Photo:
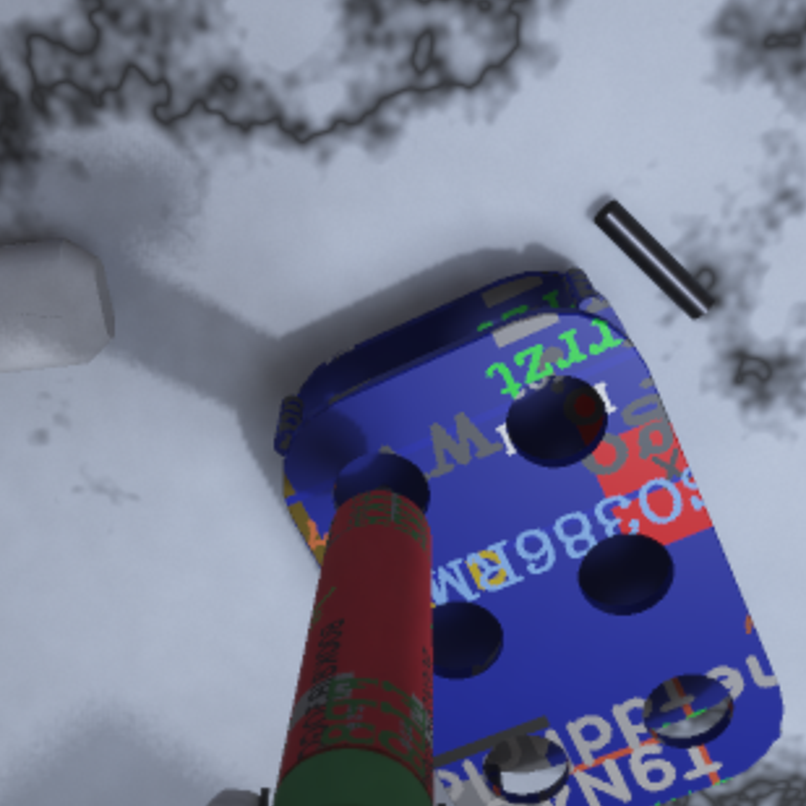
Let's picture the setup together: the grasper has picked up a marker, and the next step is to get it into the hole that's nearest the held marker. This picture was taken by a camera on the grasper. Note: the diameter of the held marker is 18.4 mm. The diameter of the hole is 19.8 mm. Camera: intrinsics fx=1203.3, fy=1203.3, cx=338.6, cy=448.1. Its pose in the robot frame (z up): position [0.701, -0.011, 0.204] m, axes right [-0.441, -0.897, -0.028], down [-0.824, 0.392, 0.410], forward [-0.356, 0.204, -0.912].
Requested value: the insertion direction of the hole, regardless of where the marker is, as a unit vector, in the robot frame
[0.00, 0.00, -1.00]
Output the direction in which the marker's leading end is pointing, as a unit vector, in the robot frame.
[-0.11, 0.01, -0.99]
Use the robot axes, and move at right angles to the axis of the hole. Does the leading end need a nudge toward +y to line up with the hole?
yes
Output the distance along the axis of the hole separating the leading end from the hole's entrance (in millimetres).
2.0 mm
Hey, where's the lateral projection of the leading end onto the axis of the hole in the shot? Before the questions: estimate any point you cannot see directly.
(381, 501)
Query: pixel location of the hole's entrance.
(381, 496)
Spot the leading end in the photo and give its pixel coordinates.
(384, 488)
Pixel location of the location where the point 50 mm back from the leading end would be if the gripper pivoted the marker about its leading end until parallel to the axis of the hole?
(386, 623)
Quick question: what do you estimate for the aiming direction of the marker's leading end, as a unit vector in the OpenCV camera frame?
[0.07, -0.31, 0.95]
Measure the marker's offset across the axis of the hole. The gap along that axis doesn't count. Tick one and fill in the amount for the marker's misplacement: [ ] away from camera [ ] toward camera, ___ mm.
Toward camera, 2.9 mm
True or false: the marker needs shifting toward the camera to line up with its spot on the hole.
False
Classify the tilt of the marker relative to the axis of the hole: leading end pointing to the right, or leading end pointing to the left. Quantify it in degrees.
right, 2°
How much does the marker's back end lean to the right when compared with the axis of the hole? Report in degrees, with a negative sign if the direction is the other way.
-2
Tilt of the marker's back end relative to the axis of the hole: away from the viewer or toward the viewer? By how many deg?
toward, 6°
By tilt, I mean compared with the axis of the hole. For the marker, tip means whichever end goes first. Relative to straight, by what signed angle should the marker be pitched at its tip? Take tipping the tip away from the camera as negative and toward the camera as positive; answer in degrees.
+6°
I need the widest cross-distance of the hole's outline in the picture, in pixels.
97 px
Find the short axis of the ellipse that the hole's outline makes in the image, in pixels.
87 px
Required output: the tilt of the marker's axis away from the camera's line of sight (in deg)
20°
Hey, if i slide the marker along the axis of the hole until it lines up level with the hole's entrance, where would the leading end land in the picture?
(384, 483)
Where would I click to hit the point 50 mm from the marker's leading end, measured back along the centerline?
(374, 593)
